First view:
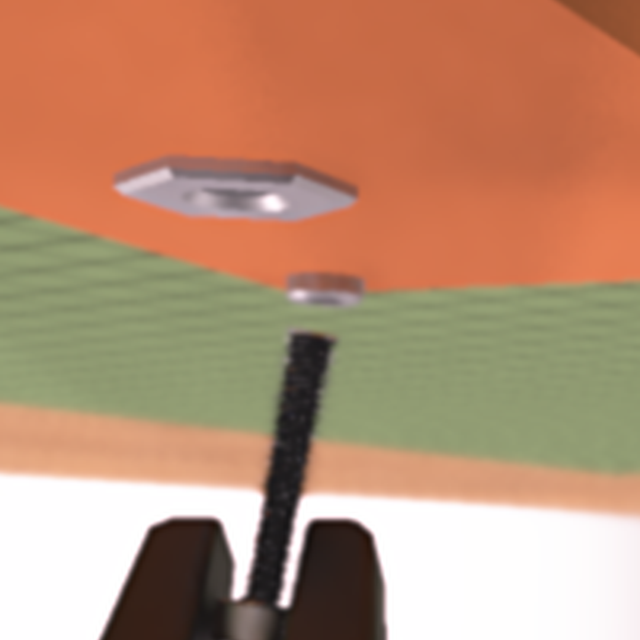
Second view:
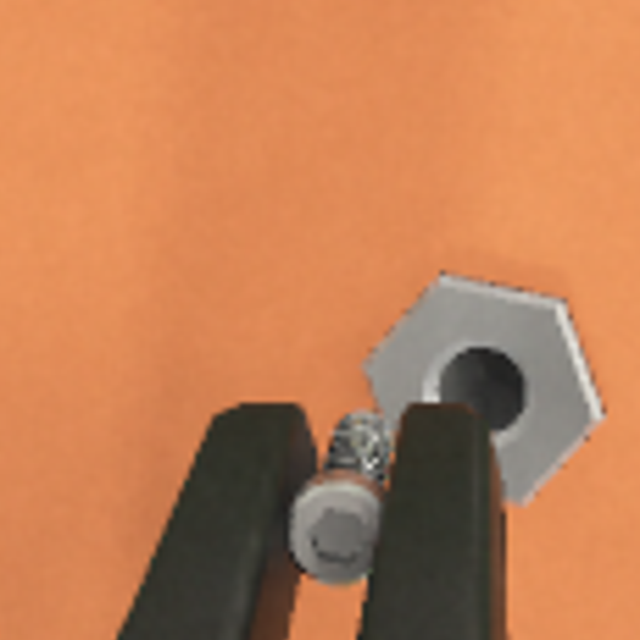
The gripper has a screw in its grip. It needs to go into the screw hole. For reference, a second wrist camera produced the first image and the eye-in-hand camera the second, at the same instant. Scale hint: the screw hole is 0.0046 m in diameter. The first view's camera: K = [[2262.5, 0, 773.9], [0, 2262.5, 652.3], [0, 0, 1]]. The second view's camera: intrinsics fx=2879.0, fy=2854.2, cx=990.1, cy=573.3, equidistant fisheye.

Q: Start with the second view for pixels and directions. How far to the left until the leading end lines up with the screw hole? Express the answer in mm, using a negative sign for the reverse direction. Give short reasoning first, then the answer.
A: Leading end at [362, 439], screw hole at [479, 394]
Gap along the axis ≈ 7.1 mm
Pushed straight in, it lands at [395, 402]
Its miss has a component of 84.6 px to the left
Scale that way ≈ 19.44 px/mm
Offset = 84.6 / 19.44 = 4.4 mm
Answer: -4.4
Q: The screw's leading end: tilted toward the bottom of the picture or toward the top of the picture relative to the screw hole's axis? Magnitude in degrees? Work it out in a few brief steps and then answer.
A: Leading end at [362, 439]
10 mm back along its center line: [349, 492]
If it were straight, that would be at [310, 497]
The difference has a component of 3.3 px toward the top of the picture
At about 21.49 px/mm, that's 3.3 / 21.49 = 0.2 mm
Its tail end leans asin(0.2 / 10) = 1° that way, so its leading end points toward the bottom of the picture
Answer: down, 1 degree
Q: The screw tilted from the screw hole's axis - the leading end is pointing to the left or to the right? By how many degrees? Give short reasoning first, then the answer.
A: Leading end at [362, 439]
10 mm back along its center line: [349, 492]
If it were straight, that would be at [310, 497]
The difference has a component of 38.1 px to the right
At about 21.59 px/mm, that's 38.1 / 21.59 = 1.8 mm
Its tail end leans asin(1.8 / 10) = 10° that way, so its leading end points to the left
Answer: left, 10 degrees
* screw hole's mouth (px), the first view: [236, 200]
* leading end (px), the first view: [313, 332]
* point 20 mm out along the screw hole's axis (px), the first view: [230, 574]
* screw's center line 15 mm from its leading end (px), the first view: [260, 609]
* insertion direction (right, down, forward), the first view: [0.02, -1.00, 0.00]
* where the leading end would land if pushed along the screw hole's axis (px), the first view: [315, 199]
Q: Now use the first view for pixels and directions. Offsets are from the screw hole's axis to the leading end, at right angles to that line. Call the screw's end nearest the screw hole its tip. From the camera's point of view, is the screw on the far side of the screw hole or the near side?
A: The near side
